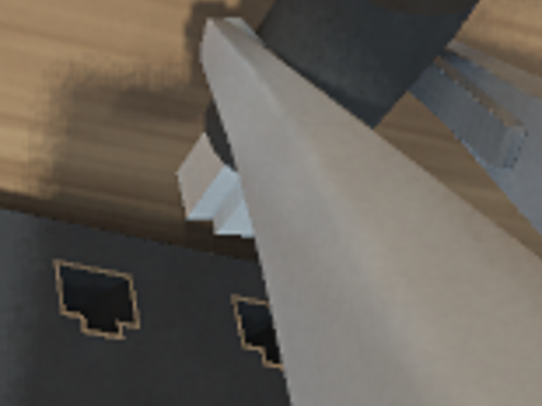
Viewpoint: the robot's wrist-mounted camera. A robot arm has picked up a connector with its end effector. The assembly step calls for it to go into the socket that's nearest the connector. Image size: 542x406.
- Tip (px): (225, 197)
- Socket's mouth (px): (96, 294)
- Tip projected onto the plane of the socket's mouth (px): (95, 280)
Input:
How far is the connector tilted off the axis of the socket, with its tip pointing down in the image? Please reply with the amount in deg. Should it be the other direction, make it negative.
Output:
11
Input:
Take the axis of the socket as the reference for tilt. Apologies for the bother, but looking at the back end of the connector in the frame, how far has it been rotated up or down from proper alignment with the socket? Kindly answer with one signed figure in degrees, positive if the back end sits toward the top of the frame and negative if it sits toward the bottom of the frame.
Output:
+11°
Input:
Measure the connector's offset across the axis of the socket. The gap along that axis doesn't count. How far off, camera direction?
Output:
1 mm too far from the camera.
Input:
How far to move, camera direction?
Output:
1 mm toward the camera.
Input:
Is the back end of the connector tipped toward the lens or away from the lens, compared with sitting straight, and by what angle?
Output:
Toward the lens, 15°
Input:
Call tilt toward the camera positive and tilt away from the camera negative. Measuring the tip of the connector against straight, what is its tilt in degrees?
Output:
-15°
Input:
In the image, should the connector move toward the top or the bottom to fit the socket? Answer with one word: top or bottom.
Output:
bottom
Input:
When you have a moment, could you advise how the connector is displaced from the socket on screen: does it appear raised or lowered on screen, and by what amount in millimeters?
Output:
Raised, 2 mm
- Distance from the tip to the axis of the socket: 2 mm
